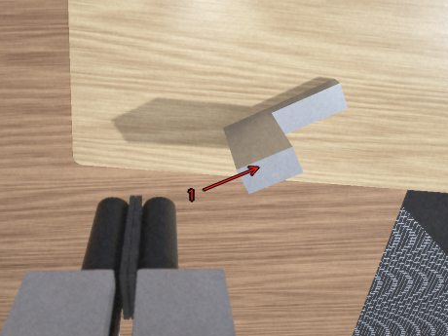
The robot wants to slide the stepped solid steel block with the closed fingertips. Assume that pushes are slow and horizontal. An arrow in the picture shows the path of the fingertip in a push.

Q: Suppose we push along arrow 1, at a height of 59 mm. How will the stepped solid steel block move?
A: It slides along with almost no turn.
